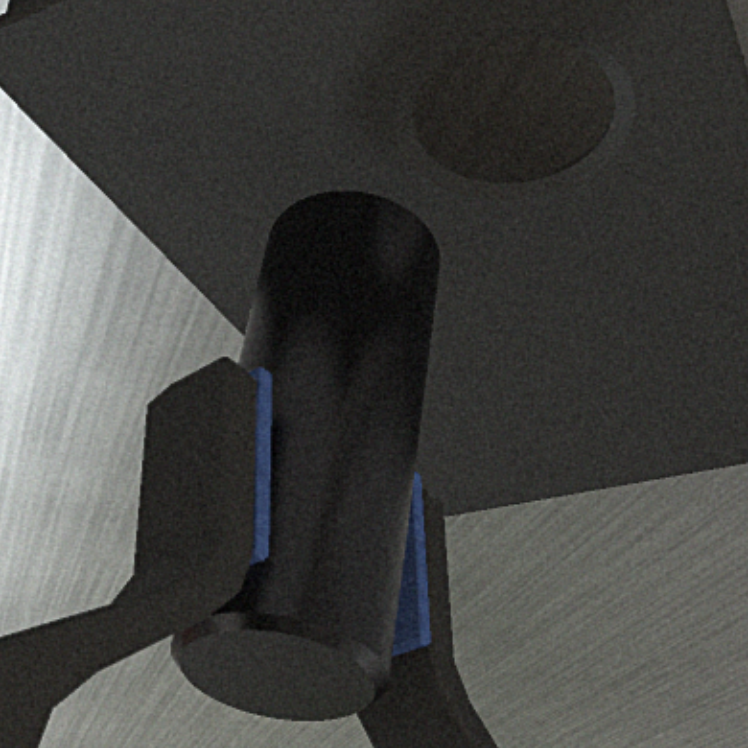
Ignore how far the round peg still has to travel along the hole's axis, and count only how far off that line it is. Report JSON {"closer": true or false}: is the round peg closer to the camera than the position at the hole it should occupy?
{"closer": false}
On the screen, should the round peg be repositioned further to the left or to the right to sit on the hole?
It should be repositioned further to the right.
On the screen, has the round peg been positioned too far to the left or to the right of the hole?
It has been positioned too far to the left.
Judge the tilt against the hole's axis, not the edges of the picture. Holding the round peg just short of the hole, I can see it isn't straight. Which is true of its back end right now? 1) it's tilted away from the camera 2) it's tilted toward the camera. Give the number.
2
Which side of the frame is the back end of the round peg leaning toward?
Left
